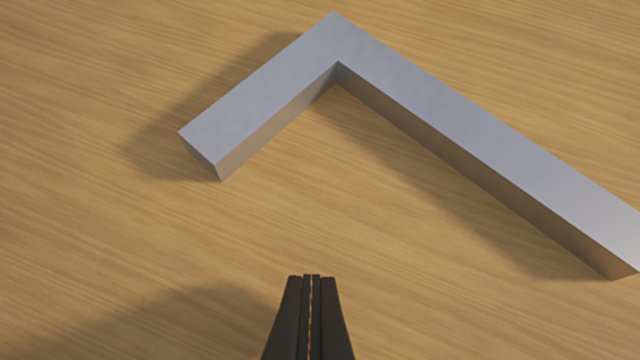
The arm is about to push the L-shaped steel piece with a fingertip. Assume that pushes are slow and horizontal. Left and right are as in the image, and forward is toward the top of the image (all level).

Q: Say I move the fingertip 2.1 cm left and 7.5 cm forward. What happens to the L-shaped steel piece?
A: It slides, and turns clockwise by about 20° (seen from above).
